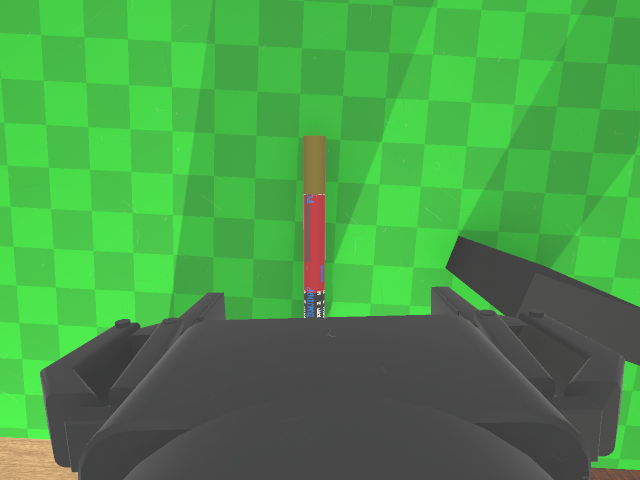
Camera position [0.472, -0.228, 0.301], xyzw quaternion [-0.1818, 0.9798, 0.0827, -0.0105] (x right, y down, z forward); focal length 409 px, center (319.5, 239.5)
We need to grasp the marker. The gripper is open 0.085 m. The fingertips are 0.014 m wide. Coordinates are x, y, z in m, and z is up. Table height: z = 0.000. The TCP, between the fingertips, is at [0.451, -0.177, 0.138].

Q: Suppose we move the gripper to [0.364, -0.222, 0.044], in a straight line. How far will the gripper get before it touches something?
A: About 0.063 m
